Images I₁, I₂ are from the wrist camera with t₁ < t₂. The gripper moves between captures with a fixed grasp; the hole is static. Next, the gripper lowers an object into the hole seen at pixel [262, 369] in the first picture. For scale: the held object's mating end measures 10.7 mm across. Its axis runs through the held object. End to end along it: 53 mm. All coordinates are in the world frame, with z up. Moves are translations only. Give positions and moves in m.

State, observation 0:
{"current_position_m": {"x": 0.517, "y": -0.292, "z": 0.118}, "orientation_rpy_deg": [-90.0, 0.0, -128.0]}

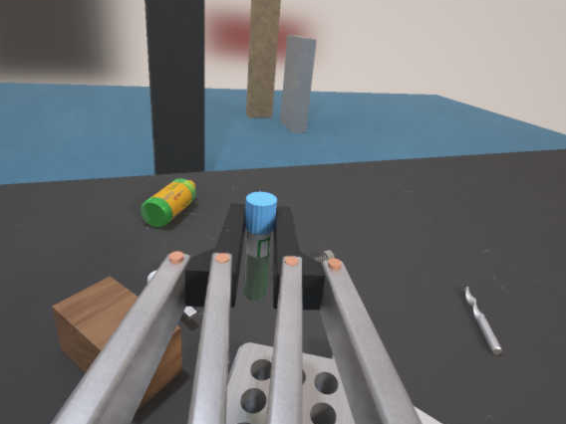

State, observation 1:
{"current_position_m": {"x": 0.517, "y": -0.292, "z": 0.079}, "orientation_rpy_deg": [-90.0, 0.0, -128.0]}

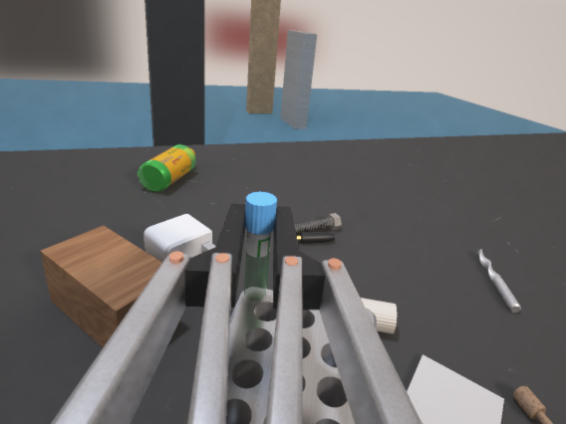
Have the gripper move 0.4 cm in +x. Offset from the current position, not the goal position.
{"x": 0.004, "y": 0.000, "z": 0.000}
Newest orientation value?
[-90.0, 0.0, -128.0]
